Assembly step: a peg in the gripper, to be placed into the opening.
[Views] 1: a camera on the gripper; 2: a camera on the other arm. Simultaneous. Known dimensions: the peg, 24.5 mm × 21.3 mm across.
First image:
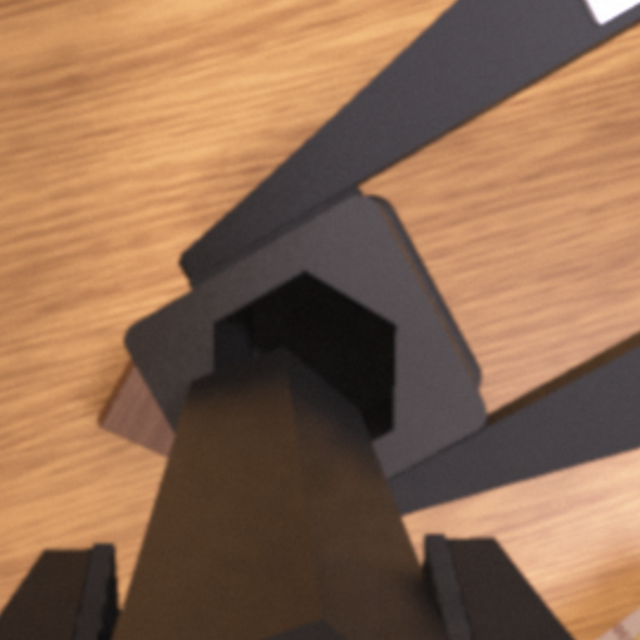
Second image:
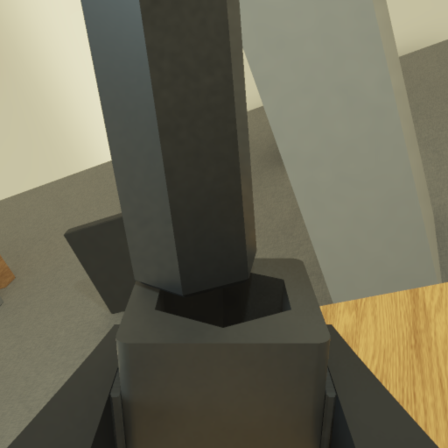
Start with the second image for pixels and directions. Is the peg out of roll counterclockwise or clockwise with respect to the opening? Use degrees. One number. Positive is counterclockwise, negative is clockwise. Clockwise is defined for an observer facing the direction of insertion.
-10

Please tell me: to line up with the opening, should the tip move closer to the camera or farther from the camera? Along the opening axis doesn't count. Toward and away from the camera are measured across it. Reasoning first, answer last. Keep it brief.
Tip at (198, 270), opening at (223, 293)
Gap along the axis ≈ 1.3 mm
Pushed straight in, it lands at (198, 276)
Its miss has a component of 17.2 px farther from the camera
Scale that way ≈ 2.11 px/mm
Offset = 17.2 / 2.11 = 8.2 mm
Answer: closer

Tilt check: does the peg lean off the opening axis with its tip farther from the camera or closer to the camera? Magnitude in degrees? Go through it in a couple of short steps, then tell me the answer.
Tip at (198, 270)
30 mm back along its center line: (176, 105)
If it were straight, that would be at (194, 102)
The difference has a component of 1.2 px closer to the camera
At about 0.63 px/mm, that's 1.2 / 0.63 = 1.9 mm
Its tail end leans asin(1.9 / 30) = 4° that way, so its tip points farther from the camera
Answer: farther, 4°

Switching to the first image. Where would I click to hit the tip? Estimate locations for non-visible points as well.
(266, 440)

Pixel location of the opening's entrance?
(304, 376)

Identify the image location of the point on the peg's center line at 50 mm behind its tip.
(269, 537)

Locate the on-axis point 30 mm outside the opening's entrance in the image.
(283, 401)

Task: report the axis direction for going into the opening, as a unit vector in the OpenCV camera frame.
[0.09, -0.19, 0.98]

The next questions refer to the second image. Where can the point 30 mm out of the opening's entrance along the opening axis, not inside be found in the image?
(223, 116)

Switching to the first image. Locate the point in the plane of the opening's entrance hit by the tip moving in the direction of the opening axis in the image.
(267, 439)

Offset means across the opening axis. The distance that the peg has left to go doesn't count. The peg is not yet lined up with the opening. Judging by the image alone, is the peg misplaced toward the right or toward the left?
Toward the left

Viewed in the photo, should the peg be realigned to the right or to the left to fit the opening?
Right
